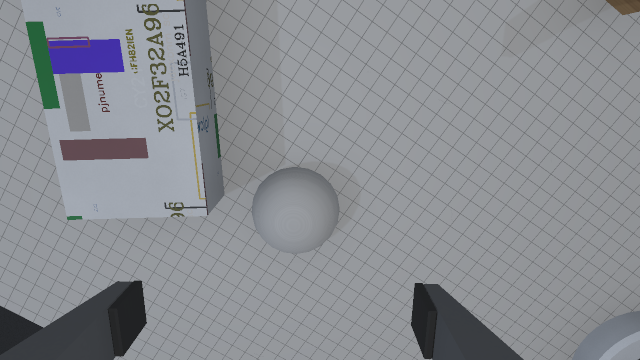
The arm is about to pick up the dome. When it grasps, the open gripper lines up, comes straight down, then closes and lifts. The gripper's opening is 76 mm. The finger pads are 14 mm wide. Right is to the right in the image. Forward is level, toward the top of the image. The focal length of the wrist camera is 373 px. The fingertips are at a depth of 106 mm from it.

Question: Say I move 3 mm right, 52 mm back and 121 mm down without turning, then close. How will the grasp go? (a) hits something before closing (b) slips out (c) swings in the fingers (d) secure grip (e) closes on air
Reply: e

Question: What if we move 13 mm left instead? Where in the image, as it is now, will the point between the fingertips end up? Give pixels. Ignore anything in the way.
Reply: [234, 303]

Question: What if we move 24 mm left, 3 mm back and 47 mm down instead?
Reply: [232, 242]

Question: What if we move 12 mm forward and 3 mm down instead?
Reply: [278, 258]
